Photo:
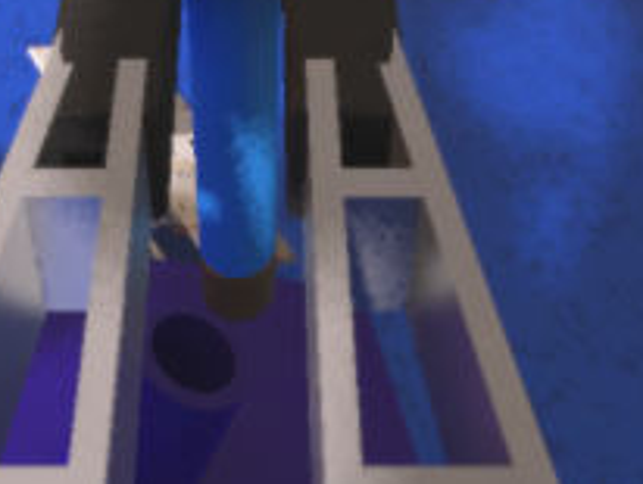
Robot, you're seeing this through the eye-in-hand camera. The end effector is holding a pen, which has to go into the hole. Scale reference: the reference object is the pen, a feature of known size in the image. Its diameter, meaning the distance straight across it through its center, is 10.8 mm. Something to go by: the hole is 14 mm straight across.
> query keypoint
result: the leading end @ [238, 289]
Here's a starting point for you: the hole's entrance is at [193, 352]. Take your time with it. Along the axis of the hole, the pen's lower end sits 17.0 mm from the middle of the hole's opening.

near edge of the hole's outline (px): [177, 383]
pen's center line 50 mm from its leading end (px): [234, 71]
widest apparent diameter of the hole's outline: 94 px
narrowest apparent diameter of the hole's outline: 68 px
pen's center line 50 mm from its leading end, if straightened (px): [382, 13]
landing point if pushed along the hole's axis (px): [194, 372]
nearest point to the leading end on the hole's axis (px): [236, 270]
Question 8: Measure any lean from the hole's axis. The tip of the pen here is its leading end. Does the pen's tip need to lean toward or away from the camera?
It needs to lean toward the camera.
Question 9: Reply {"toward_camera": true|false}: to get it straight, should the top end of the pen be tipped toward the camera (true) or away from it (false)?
{"toward_camera": false}
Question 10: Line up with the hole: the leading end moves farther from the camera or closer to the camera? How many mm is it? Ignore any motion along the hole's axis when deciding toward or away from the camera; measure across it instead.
farther, 3.3 mm
